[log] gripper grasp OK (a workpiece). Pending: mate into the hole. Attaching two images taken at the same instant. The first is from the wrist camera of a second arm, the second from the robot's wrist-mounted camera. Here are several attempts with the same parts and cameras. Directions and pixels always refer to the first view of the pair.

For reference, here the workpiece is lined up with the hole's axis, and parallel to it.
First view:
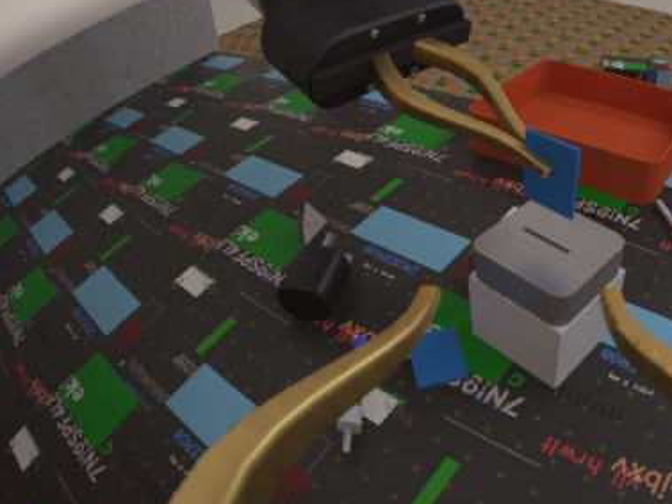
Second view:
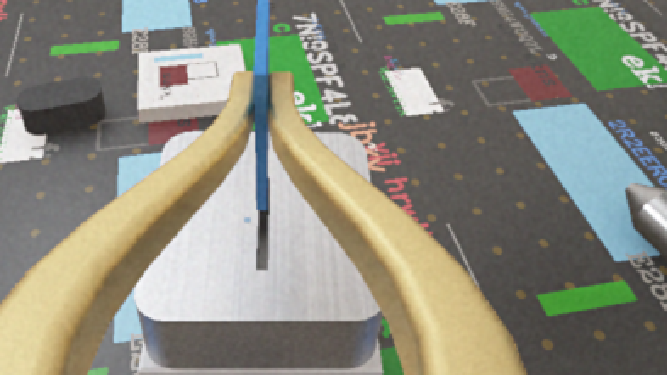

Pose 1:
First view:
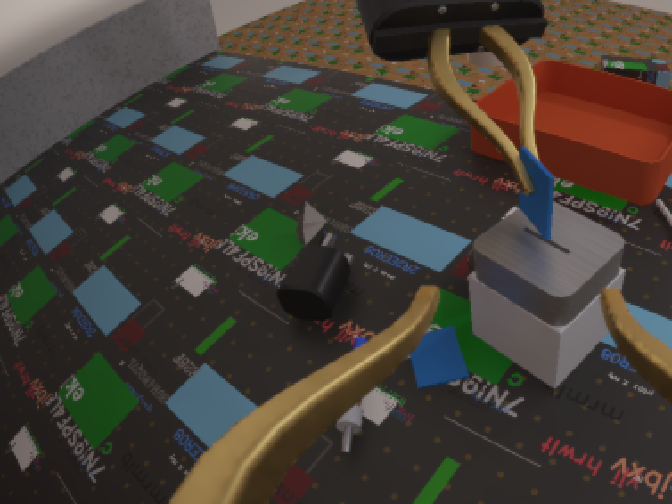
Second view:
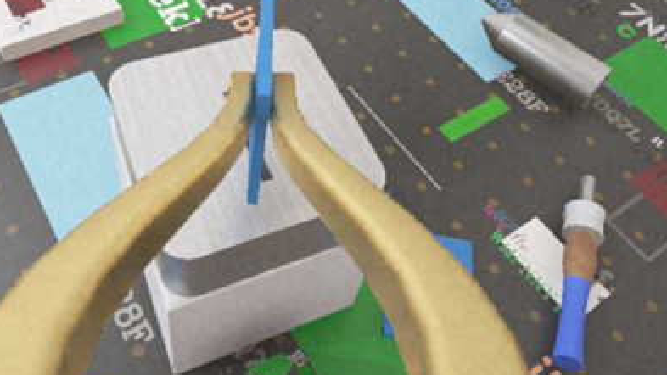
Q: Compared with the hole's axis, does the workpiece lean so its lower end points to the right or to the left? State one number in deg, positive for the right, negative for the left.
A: 0

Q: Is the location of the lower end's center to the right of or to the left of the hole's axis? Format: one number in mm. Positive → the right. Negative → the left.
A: -6.8
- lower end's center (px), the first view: [534, 223]
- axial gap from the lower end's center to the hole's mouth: 5.4 mm

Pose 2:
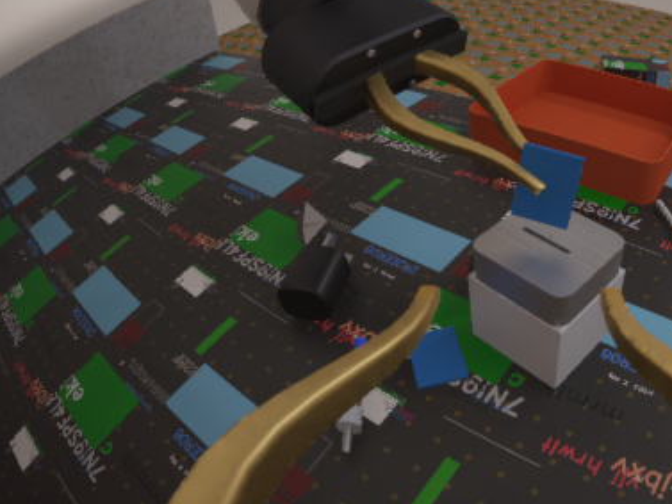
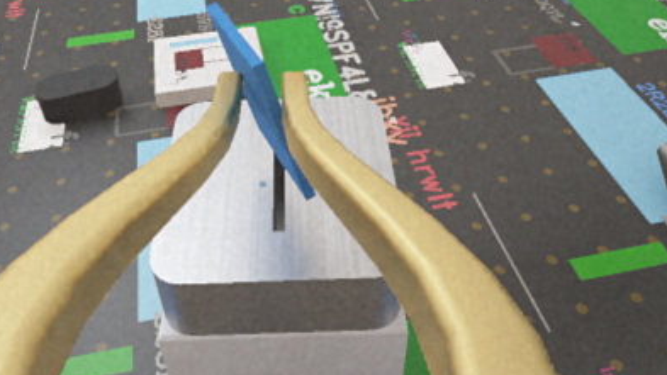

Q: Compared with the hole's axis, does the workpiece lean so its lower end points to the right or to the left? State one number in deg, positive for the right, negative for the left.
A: -9

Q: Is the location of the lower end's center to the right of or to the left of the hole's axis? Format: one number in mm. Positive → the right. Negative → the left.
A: -4.4
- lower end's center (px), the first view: [538, 221]
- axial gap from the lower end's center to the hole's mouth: 12.7 mm

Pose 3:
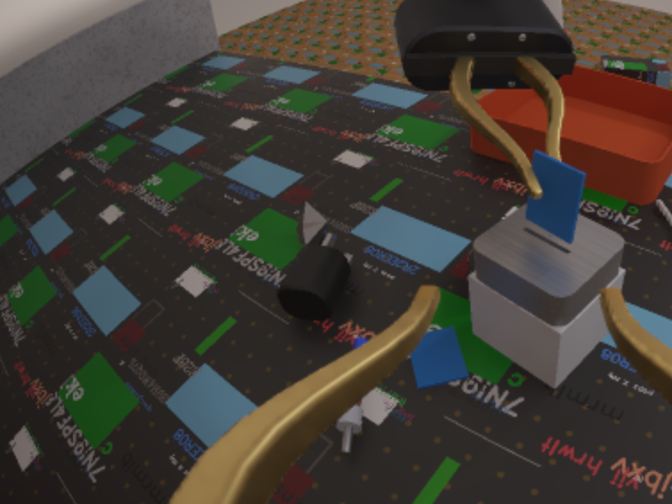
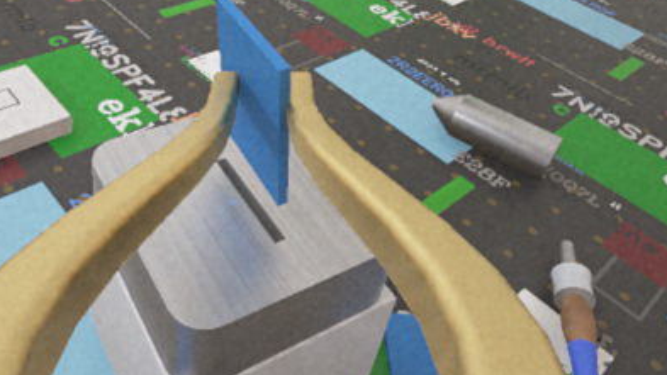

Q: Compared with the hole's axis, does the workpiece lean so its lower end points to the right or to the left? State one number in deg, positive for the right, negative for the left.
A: -5

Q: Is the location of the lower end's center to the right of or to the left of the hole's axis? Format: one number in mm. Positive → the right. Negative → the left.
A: 1.0
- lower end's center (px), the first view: [548, 230]
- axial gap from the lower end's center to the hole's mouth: 9.4 mm

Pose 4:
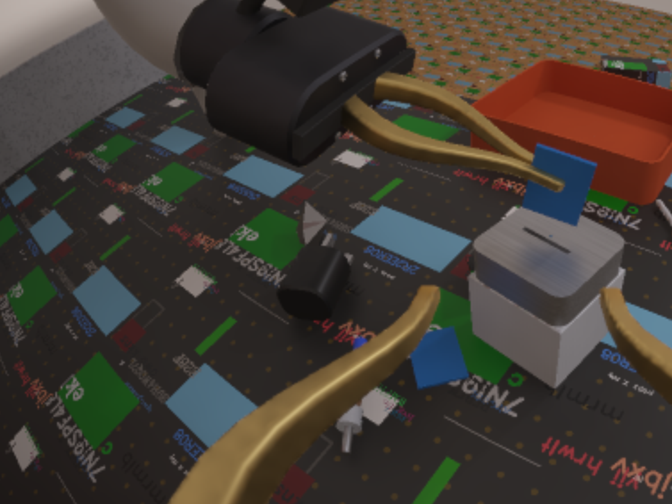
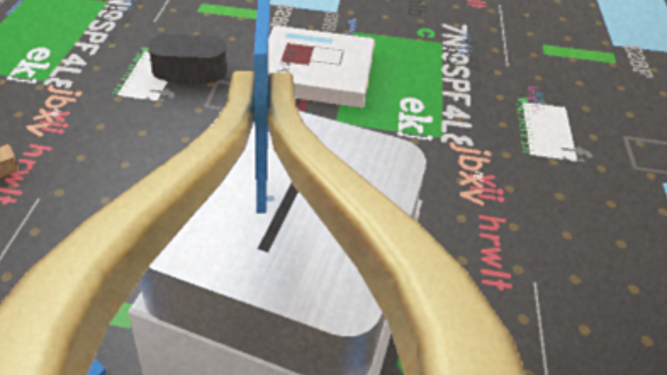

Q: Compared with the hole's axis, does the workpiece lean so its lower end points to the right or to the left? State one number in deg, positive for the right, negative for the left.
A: -9

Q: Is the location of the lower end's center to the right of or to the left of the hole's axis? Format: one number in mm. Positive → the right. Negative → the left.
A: 1.2
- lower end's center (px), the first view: [549, 215]
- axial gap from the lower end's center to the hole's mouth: 12.4 mm

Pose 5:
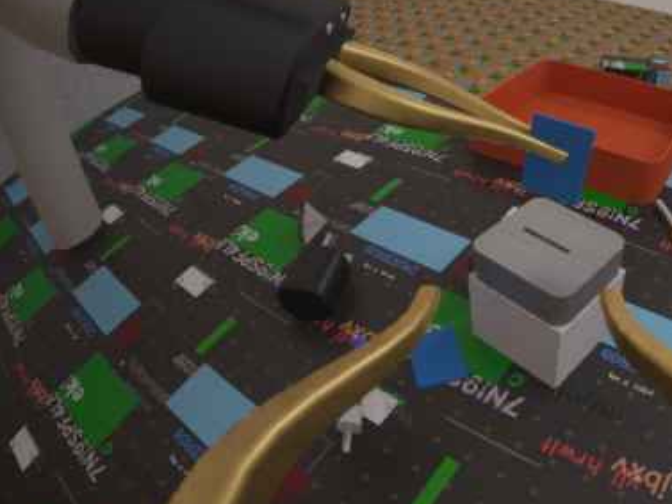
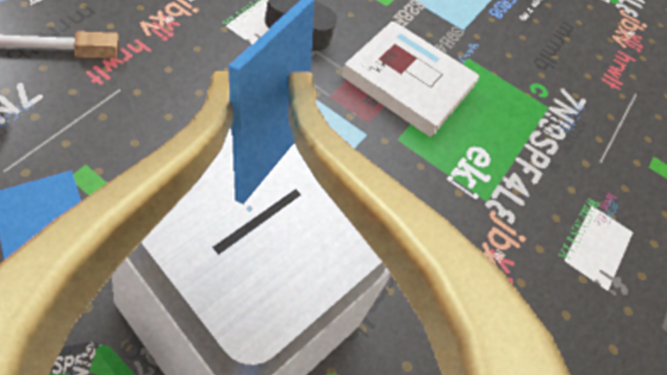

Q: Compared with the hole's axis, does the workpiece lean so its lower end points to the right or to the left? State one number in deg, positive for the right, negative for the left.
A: -8

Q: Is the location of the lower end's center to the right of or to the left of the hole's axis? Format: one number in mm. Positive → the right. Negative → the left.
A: -0.1
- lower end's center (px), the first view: [548, 196]
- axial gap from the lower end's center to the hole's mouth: 29.6 mm
